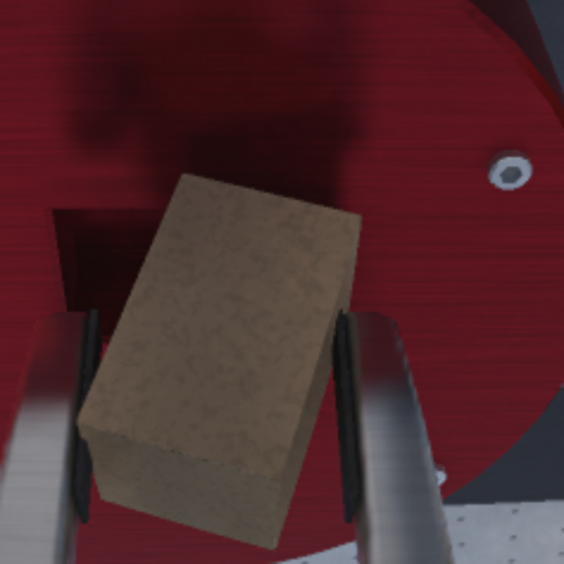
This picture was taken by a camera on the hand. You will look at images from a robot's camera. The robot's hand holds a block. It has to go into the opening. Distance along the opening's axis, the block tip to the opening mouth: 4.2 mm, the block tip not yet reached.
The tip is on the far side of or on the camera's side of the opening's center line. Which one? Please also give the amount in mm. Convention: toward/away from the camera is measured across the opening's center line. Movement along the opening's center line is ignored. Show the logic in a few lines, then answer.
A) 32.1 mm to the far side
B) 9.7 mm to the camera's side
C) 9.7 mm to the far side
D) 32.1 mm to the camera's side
Tip at [270, 246], opening at [153, 281]
Gap along the axis ≈ 4.2 mm
Pushed straight in, it lands at [268, 216]
Its miss has a component of 65.1 px towards the camera
Scale that way ≈ 6.73 px/mm
Offset = 65.1 / 6.73 = 9.7 mm
Answer: B
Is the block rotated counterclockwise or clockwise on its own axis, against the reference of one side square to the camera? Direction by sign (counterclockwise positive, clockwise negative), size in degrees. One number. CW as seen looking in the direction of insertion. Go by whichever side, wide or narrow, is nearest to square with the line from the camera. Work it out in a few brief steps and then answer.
Across its tip, its midline runs from [187, 226] to [354, 267]
Square to the camera, that would run from [187, 217] to [352, 275]
So it's rolled about 10° counterclockwise
Answer: 10
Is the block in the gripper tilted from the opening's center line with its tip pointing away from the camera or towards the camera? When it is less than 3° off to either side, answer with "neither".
Towards
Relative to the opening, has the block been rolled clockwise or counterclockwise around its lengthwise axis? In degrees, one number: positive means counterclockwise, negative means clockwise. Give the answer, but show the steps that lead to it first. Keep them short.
Across its tip, its midline runs from [187, 226] to [354, 267]
Matched to the opening, that would run from [187, 226] to [354, 267]
So it's rolled about 0°
Answer: 0
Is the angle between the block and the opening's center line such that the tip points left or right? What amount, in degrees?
18° right
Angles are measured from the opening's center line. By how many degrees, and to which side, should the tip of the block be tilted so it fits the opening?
18° to the left
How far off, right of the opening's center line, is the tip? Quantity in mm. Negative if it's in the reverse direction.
11.9
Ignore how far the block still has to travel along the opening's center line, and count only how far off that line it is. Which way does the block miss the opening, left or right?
right
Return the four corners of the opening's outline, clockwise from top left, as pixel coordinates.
[51, 213], [249, 213], [245, 340], [70, 340]
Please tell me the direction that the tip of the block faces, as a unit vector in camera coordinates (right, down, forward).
[0.31, -0.78, 0.55]
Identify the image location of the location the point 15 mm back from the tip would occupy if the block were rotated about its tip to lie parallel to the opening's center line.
[275, 367]
